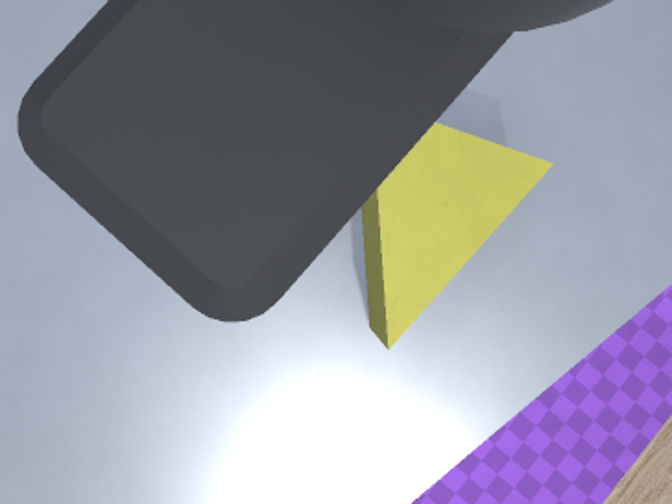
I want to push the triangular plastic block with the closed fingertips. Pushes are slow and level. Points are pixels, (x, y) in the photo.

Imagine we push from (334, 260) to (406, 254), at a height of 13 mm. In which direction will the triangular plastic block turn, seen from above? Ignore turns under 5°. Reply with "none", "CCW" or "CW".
CCW
